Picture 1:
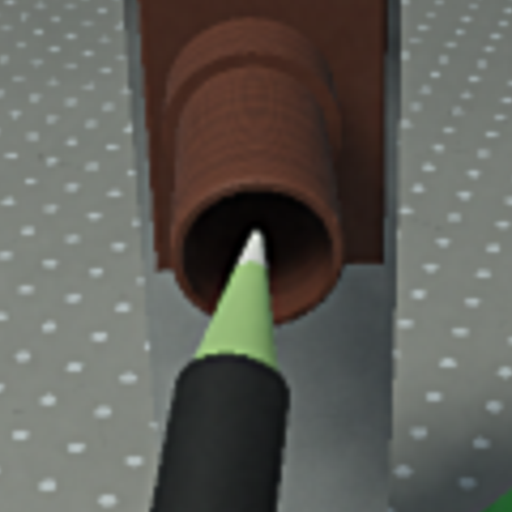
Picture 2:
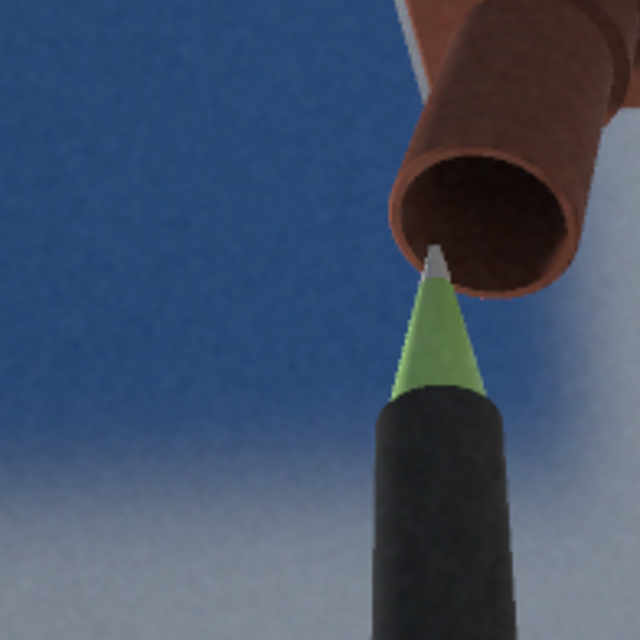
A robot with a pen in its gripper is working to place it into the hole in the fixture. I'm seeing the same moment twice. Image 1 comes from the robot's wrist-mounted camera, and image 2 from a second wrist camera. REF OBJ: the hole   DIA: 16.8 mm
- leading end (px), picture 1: (256, 237)
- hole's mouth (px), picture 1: (257, 257)
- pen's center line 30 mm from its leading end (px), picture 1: (223, 452)
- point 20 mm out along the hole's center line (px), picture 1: (262, 360)
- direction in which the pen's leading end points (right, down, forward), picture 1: [0.12, -0.59, 0.80]
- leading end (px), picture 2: (435, 249)
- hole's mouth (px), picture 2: (483, 225)
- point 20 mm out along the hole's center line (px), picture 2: (443, 361)
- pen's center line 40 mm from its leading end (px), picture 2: (443, 601)
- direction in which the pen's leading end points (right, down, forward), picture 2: [-0.07, -0.64, 0.76]
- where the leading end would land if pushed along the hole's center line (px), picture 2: (441, 229)
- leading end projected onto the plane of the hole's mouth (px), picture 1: (256, 222)

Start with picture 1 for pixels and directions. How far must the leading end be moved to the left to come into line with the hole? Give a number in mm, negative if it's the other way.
0.0

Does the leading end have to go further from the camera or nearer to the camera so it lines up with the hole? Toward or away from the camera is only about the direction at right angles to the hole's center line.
further

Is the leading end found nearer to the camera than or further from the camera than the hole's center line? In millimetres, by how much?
nearer, 4.3 mm

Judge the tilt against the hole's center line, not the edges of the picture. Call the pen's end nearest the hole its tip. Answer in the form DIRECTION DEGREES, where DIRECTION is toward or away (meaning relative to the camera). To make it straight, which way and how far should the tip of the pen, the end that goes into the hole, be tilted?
away 11

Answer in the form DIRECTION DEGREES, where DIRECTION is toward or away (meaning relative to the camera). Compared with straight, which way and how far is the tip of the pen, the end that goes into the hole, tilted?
toward 11

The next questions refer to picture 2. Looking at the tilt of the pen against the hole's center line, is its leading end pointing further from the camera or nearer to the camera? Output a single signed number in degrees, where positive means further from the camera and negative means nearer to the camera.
-2

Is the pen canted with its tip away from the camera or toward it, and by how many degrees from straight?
Tip toward the camera, 2°
